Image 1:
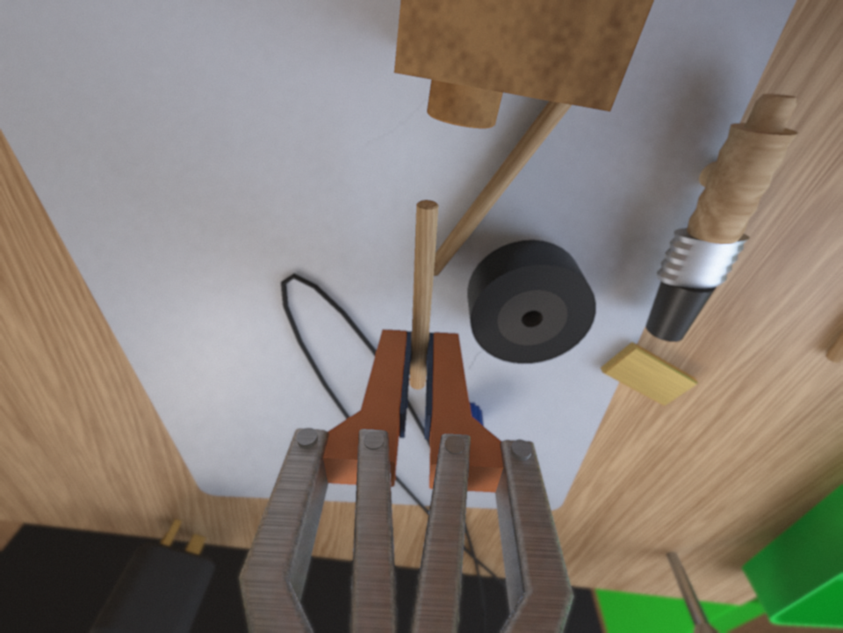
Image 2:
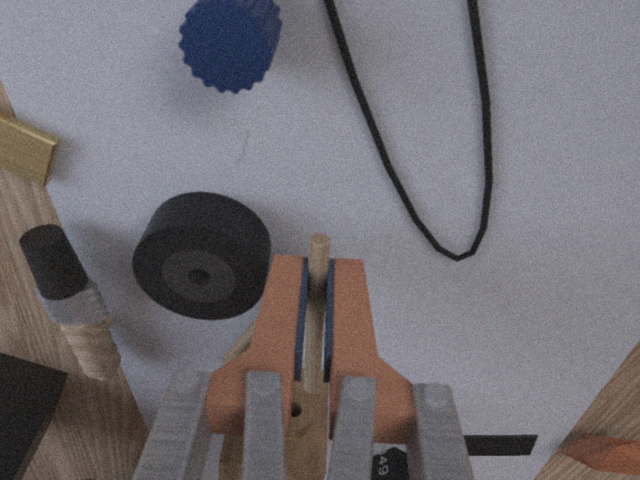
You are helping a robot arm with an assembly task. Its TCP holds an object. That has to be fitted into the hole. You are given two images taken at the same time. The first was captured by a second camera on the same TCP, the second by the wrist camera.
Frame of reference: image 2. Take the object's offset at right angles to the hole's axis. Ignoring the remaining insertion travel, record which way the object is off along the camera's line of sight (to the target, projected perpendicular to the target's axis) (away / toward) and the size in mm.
Toward, 1 mm
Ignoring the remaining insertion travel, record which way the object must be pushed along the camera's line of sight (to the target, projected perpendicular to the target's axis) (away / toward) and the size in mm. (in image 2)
Away, 1 mm
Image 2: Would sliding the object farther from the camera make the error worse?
No
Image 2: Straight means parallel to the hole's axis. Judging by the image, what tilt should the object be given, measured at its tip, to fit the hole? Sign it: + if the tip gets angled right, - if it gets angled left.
-6.3°
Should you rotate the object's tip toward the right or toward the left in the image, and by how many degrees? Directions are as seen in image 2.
Toward the left, 6.3°
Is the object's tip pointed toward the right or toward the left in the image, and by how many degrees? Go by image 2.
Toward the right, 6.3°
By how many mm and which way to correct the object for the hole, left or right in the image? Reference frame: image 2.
4 mm left
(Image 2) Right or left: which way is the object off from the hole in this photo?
It's off to the right.
